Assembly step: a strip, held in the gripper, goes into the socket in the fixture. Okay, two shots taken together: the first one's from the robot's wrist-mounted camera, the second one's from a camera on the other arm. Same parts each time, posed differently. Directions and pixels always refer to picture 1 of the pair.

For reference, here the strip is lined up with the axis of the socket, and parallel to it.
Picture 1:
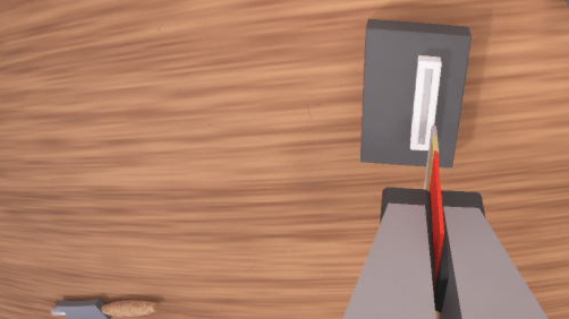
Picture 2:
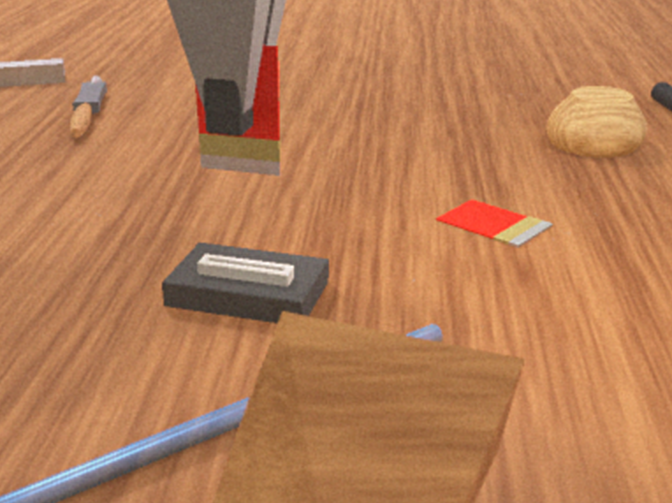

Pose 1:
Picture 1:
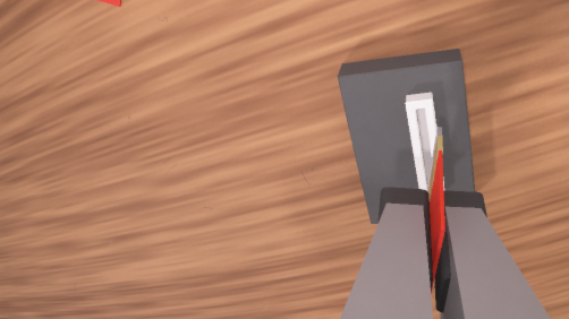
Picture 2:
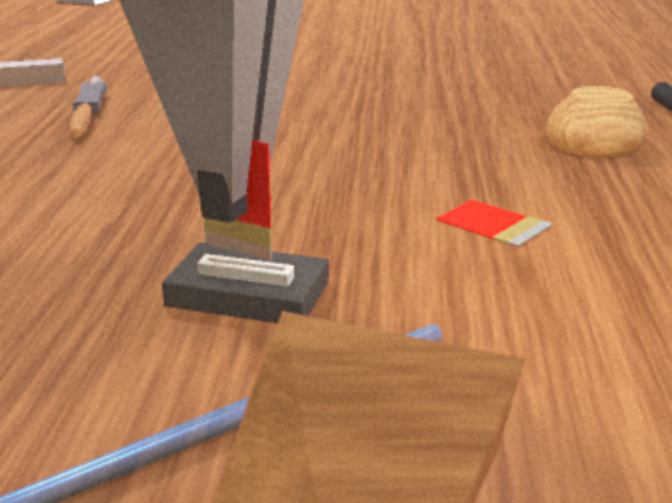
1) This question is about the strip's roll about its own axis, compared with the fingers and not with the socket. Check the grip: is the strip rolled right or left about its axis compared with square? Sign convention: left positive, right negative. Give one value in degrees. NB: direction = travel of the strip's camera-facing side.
-2.0
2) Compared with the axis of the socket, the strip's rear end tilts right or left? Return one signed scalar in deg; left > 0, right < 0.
+1.7
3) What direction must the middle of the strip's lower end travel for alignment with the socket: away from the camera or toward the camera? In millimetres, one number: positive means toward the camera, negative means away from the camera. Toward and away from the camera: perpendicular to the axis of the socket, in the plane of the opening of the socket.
+1.7
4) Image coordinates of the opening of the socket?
(426,155)
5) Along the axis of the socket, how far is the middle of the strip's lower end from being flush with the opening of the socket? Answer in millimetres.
4.4 mm

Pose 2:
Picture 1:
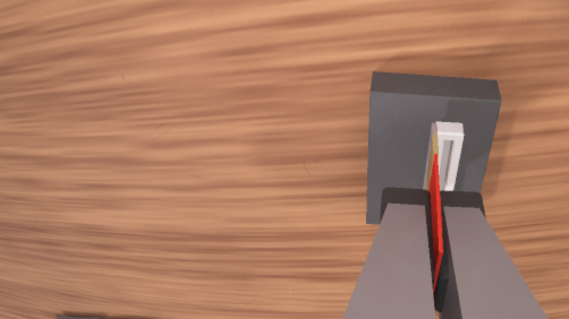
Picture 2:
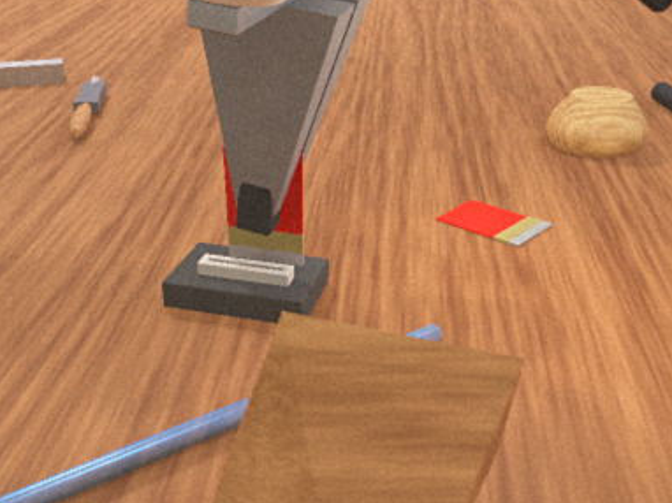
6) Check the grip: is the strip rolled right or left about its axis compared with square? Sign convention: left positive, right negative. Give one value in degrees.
0.0
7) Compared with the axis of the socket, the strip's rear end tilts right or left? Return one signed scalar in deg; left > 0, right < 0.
-0.3
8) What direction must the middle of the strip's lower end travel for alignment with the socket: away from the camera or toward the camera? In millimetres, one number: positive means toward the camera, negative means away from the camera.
-5.9
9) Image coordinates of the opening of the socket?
(442,180)
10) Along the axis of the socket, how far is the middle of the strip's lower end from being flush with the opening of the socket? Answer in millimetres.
0.2 mm
